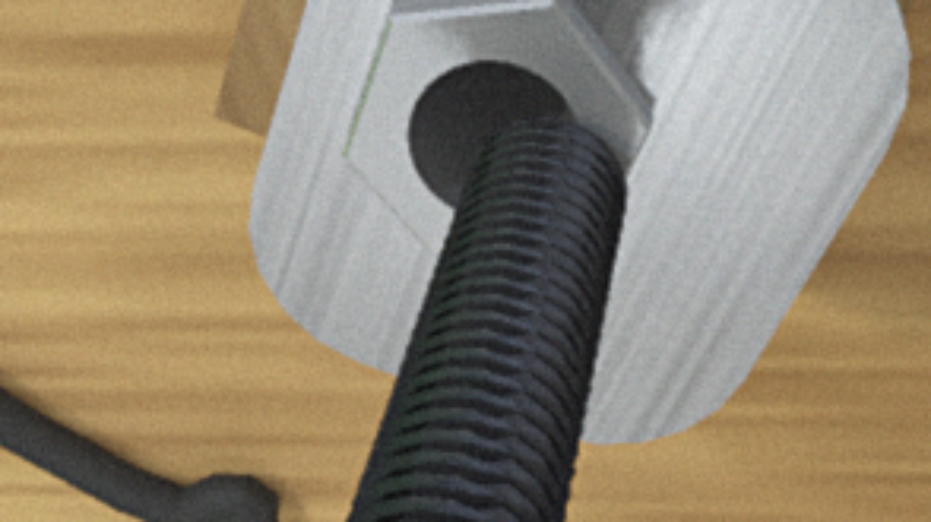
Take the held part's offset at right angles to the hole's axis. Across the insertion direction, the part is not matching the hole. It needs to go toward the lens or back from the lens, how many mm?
Toward the lens, 1.9 mm.

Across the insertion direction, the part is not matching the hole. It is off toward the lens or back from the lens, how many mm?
Back from the lens, 1.9 mm.

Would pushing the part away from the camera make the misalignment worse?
Yes

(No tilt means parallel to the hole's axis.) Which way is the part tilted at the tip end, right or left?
Right

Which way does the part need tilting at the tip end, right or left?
Left

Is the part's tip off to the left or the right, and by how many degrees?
The right, 3°

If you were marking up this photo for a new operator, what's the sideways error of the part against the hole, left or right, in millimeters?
Right, 4.5 mm

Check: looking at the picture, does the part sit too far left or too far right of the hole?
Too far right

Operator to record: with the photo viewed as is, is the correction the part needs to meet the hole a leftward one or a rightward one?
Leftward
